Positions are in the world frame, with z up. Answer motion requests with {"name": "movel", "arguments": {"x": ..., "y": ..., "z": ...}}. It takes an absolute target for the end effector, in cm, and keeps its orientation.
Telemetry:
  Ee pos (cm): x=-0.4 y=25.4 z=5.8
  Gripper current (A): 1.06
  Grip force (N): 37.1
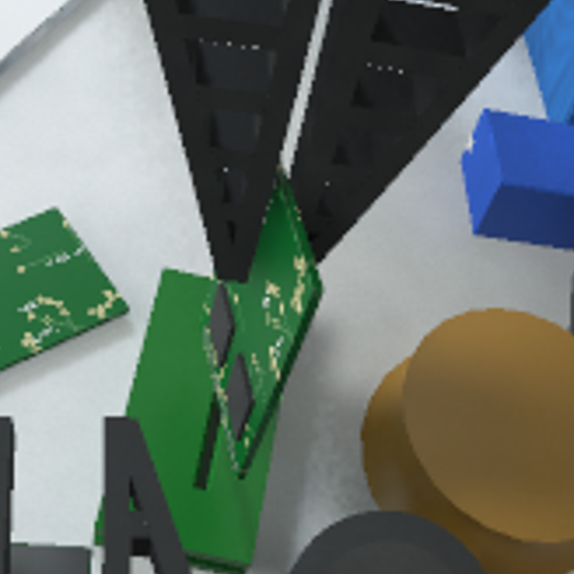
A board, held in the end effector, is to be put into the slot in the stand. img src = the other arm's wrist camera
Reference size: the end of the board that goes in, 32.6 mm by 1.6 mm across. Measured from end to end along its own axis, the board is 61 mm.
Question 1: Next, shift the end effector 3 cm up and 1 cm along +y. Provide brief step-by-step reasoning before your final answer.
Now at x=-0.4 y=25.4 z=5.8
Move by x=0.0 y=1.0 z=3.0
x: -0.4 + 0.0 = -0.4
y: 25.4 + 1.0 = 26.4
z: 5.8 + 3.0 = 8.8
Final answer: {"name": "movel", "arguments": {"x": -0.4, "y": 26.4, "z": 8.8}}
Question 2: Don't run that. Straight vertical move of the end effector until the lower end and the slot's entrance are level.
{"name": "movel", "arguments": {"x": -0.4, "y": 25.4, "z": 4.9}}
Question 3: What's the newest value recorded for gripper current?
1.06 A
